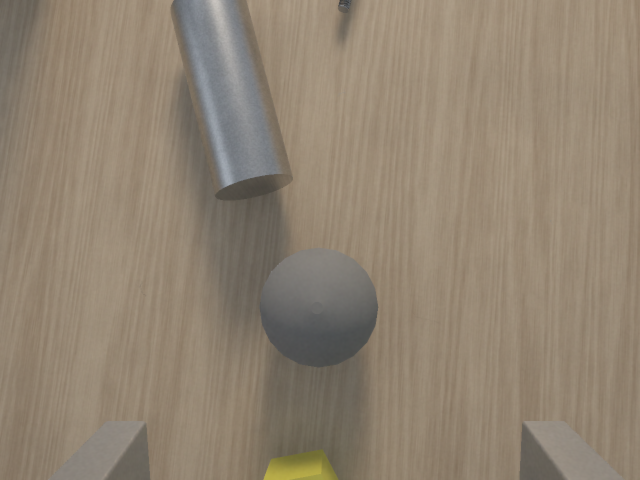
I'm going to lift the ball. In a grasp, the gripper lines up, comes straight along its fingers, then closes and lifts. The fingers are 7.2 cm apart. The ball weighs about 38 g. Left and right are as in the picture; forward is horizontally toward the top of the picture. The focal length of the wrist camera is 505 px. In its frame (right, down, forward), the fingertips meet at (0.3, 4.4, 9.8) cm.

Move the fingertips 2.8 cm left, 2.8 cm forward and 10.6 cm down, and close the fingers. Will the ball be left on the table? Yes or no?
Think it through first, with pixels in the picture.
Open fingertips: (175, 309) and (351, 308)
Their height above the table: 3.2 cm
Way in: a finger hits the ball at (352, 326).
Answer: Yes

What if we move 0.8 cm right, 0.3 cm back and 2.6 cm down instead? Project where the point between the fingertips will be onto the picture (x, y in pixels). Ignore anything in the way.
(366, 447)

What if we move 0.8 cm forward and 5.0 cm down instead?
(332, 383)

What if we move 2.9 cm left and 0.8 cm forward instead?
(188, 424)

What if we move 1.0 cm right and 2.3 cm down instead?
(375, 435)
